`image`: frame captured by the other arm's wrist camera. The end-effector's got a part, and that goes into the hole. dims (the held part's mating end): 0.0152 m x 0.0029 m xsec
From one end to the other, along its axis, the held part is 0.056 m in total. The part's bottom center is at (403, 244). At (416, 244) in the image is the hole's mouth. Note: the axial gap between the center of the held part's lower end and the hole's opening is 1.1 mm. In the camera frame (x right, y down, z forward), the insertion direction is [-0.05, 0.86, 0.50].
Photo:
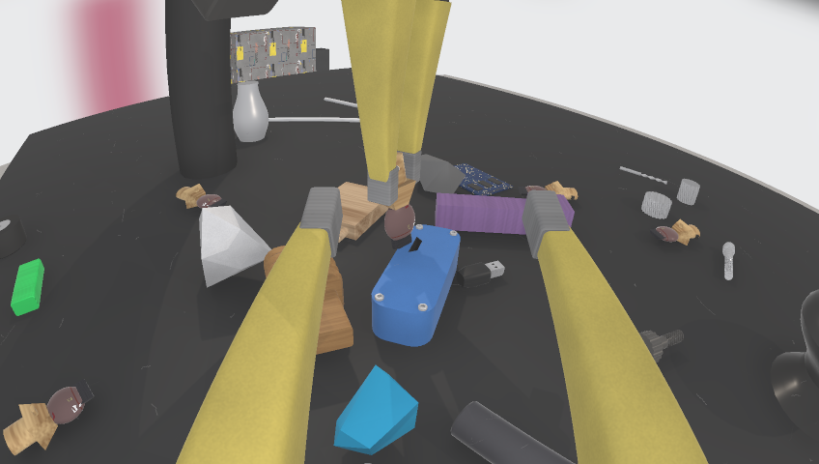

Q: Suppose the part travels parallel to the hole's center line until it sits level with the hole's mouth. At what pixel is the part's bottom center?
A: (403, 246)
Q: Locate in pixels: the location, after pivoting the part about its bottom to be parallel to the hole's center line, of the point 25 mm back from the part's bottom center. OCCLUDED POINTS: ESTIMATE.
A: (405, 208)
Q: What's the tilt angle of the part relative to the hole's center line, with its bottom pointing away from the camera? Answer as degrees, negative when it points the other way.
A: -3
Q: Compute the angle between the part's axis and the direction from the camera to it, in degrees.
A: 61°
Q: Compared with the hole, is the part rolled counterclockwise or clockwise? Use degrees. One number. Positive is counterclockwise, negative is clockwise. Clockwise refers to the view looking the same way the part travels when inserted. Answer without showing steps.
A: -33
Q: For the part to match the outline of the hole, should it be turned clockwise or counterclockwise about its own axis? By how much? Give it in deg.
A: counterclockwise, 33°
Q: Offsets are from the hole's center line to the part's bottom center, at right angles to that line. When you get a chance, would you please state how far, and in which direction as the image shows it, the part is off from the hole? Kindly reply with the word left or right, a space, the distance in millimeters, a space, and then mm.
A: left 7 mm
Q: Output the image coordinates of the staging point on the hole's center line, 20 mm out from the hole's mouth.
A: (417, 216)
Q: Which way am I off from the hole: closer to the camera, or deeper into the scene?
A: Closer to the camera.
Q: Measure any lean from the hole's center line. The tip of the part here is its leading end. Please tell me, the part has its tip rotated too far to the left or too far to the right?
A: Too far to the right.
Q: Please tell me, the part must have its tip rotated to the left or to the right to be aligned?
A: To the left.
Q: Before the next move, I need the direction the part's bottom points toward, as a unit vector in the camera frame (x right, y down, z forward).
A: [0.13, 0.88, 0.45]
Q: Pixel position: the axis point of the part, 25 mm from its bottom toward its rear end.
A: (397, 207)
